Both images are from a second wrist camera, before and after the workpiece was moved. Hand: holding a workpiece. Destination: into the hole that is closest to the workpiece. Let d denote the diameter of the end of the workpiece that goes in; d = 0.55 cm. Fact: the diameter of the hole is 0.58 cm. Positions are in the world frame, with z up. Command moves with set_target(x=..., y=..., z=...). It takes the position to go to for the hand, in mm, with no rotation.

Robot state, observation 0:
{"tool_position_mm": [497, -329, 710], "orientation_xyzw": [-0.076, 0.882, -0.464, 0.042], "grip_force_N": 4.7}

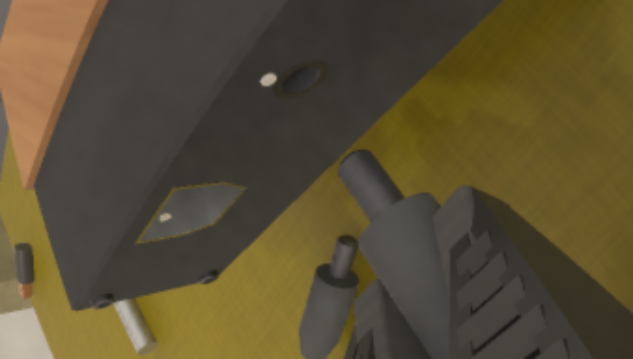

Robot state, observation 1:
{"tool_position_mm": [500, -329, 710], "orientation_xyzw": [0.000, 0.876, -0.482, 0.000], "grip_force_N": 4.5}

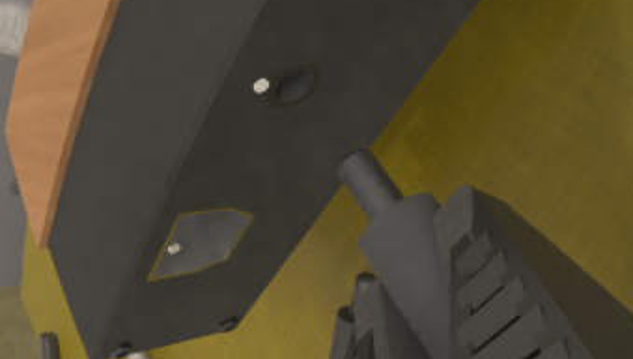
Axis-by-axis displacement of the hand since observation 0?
[3, 0, 0]
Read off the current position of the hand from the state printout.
[500, -329, 710]
